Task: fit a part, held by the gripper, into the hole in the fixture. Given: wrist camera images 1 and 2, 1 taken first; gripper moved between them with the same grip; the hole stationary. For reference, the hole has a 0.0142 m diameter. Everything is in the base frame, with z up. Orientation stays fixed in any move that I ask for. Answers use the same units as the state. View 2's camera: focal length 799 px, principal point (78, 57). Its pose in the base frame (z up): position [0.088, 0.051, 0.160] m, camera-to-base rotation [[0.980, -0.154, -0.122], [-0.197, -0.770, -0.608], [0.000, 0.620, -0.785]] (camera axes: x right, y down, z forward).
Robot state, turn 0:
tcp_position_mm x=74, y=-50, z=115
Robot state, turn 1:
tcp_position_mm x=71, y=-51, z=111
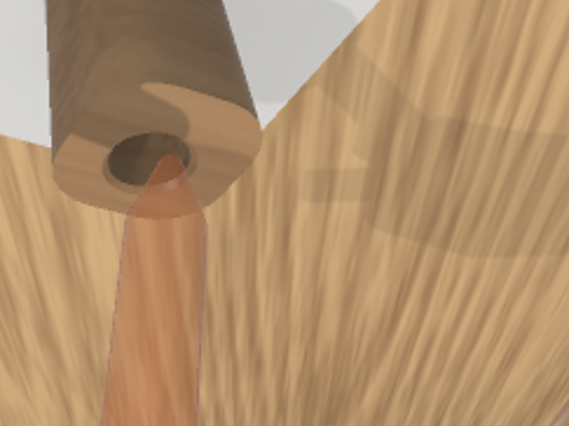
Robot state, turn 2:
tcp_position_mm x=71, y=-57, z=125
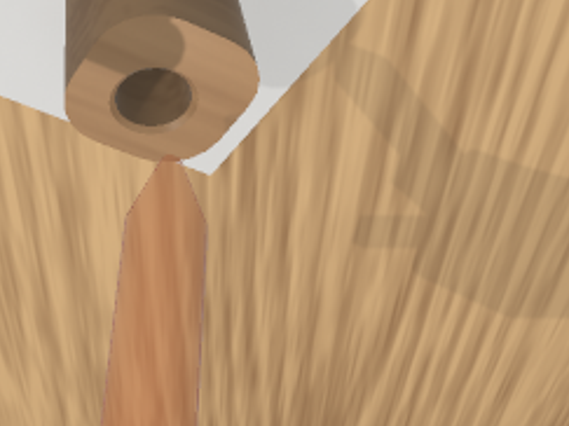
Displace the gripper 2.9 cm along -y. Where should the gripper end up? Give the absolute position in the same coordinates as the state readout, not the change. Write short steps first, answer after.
Now at x=71, y=-57, z=125
Move by x=0, y=-29, z=0
x: 71 + 0 = 71
y: -57 - 29 = -86
z: 125 + 0 = 125
Answer: x=71, y=-86, z=125
